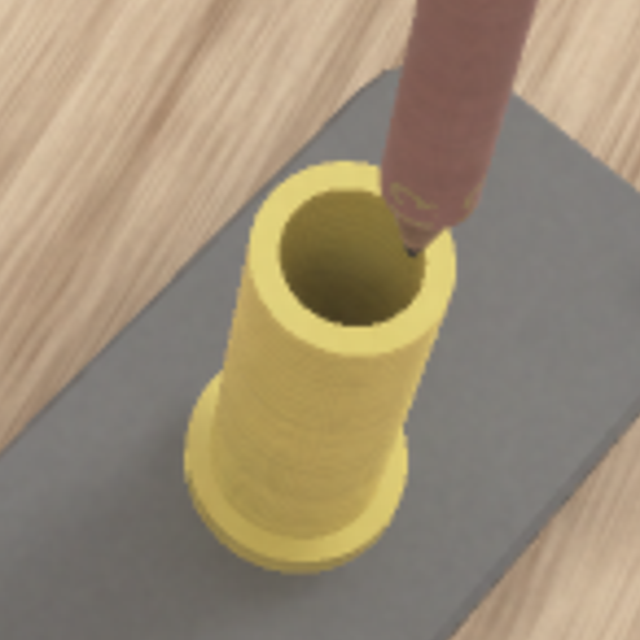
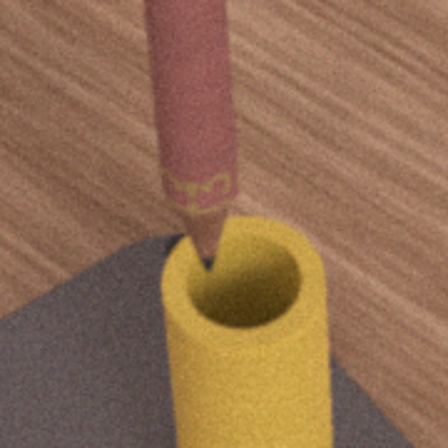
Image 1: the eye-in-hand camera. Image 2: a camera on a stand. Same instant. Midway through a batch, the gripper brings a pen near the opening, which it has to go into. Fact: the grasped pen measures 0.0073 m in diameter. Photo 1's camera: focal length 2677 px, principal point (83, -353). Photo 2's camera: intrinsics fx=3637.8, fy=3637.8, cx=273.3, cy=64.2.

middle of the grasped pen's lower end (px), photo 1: (412, 253)
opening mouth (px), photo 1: (352, 256)
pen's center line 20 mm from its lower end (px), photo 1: (441, 139)
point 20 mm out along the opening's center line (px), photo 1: (384, 143)
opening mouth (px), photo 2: (243, 281)
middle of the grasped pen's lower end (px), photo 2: (208, 269)
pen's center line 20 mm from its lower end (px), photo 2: (196, 135)
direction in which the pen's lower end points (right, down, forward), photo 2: [0.04, 0.66, 0.75]
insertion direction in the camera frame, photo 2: [0.04, 0.63, 0.78]
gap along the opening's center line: 6.4 mm
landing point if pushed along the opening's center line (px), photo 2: (211, 307)
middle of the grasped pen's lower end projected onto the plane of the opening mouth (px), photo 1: (401, 286)
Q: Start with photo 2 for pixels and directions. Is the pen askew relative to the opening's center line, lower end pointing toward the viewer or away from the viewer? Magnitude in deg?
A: 2.0 degrees toward
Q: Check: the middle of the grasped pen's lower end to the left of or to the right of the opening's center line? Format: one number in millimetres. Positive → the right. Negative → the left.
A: -3.3
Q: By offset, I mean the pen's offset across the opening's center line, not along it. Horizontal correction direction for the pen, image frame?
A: right
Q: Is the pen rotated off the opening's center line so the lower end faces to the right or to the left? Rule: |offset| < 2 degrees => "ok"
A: ok
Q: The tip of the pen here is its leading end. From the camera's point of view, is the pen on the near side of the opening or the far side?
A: The near side.
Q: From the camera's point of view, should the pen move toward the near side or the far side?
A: Toward the far side.
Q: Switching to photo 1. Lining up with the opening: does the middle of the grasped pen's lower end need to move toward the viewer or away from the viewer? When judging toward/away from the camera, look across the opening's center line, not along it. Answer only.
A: away
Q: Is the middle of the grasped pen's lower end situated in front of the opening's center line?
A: yes
